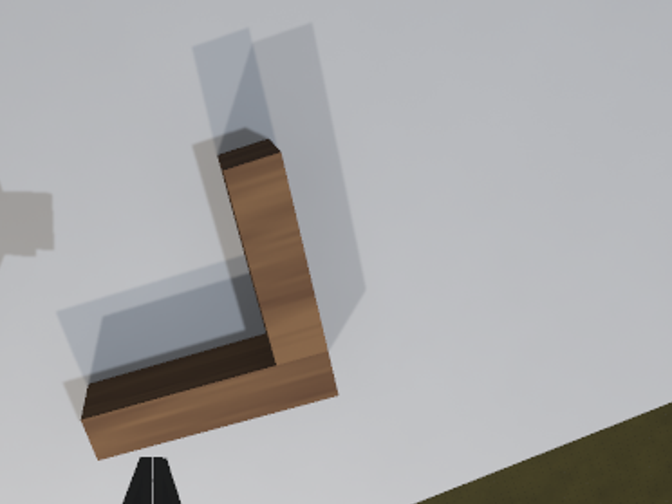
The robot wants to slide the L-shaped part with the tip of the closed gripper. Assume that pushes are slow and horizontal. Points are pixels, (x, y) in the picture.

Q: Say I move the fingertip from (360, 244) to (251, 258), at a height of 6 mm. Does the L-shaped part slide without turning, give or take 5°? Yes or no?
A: No
